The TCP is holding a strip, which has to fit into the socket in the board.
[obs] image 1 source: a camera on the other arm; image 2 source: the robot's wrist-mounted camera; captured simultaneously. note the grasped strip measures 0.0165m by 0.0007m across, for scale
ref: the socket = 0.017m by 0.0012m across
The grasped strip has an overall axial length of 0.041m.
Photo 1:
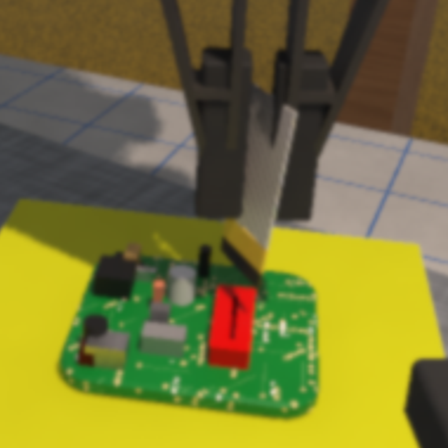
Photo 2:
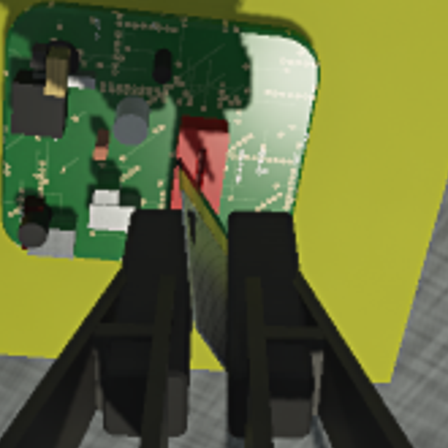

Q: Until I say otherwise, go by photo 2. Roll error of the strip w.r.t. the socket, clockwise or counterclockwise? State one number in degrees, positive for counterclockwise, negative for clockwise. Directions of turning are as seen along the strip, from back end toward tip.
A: 35
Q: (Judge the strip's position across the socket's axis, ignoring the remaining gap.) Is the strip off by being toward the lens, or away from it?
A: Toward the lens, 5.0 mm.
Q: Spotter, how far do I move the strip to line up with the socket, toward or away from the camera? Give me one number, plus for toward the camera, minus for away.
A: -5.0 mm
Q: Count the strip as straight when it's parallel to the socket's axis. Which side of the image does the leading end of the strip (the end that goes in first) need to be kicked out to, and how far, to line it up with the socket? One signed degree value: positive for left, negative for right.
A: -4°
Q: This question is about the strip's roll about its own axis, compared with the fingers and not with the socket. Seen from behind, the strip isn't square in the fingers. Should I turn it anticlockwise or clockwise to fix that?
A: clockwise
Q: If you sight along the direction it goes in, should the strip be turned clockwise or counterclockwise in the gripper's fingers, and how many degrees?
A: Clockwise, 29 degrees
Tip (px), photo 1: (239, 268)
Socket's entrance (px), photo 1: (233, 316)
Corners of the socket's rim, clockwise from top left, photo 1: (233, 295), (238, 295), (234, 338), (228, 338)
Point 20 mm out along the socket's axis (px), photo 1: (242, 238)
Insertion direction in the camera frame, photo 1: [-0.06, 0.87, 0.49]
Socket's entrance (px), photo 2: (197, 189)
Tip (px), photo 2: (201, 193)
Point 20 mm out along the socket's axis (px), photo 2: (197, 255)
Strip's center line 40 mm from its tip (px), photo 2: (224, 362)
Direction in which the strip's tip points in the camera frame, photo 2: [-0.10, -0.43, 0.90]
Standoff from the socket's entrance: 9.4 mm
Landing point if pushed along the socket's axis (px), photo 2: (200, 165)
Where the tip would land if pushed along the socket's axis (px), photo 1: (235, 303)
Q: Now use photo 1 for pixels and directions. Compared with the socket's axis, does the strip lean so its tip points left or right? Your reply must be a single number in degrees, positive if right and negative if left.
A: -4
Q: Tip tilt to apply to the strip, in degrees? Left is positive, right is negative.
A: -4°
